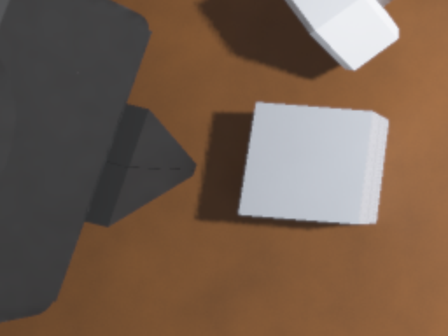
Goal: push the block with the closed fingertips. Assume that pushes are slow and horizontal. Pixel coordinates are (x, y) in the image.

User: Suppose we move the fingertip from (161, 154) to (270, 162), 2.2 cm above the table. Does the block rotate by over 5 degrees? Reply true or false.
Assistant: false
